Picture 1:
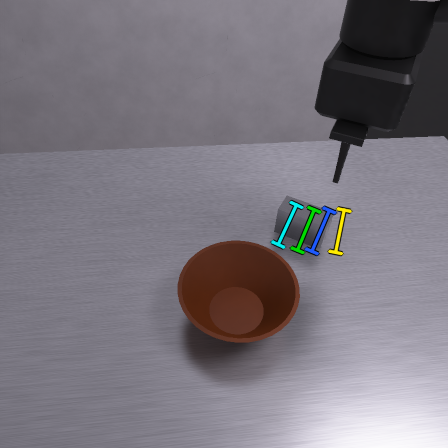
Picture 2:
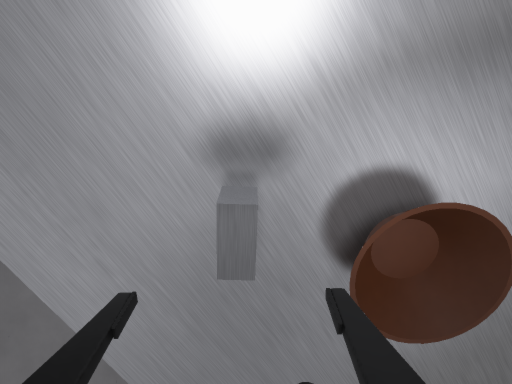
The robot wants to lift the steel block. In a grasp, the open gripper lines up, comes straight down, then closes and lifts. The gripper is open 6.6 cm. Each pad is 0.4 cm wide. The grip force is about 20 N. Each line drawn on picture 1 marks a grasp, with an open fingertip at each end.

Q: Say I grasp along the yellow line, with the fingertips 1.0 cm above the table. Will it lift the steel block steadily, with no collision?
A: No
